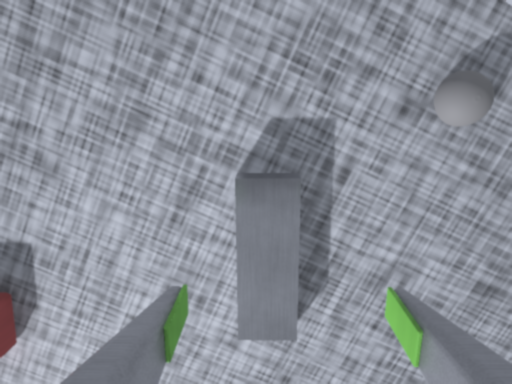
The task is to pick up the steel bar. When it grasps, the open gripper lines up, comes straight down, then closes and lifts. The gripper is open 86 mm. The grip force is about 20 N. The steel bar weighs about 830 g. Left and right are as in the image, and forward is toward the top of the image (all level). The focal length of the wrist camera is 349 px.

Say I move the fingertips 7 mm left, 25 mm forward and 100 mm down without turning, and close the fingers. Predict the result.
It swings in the fingers, since they grip too far from its center of mass.
